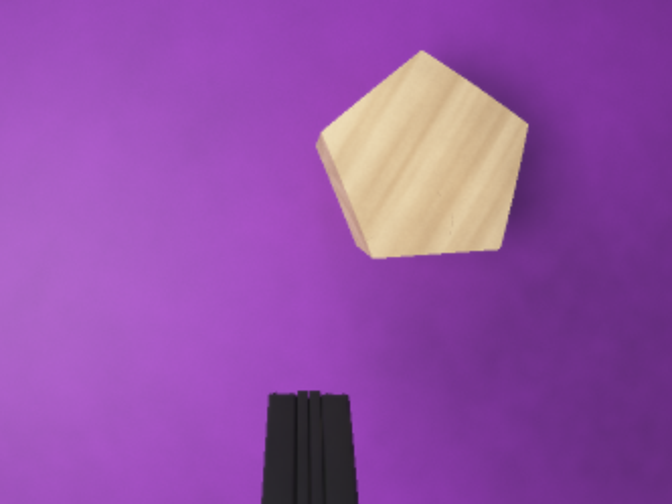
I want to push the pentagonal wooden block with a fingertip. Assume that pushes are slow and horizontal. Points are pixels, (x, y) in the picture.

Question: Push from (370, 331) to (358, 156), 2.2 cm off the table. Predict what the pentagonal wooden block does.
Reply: It slides, and turns clockwise by about 40° (seen from above).
